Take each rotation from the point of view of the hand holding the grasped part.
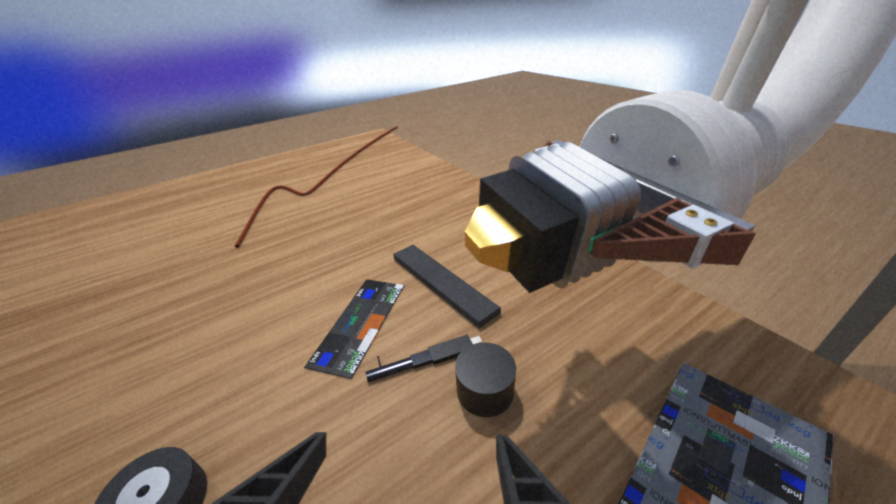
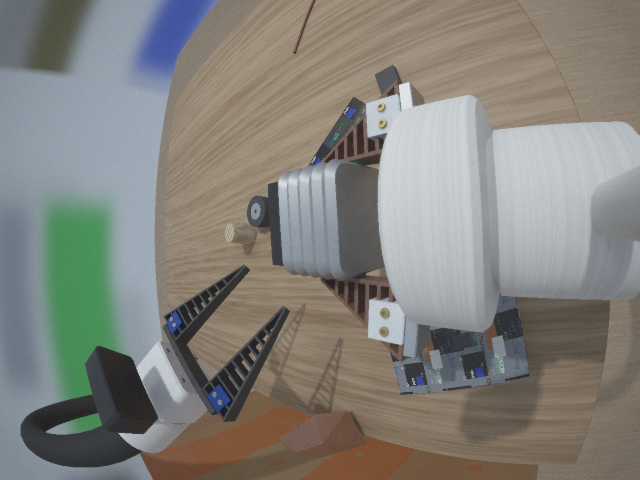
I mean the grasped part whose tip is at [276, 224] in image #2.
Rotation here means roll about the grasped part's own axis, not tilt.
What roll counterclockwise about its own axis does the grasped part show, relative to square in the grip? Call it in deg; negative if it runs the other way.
4.9
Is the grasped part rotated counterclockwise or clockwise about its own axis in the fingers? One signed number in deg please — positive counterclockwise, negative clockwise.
4.9
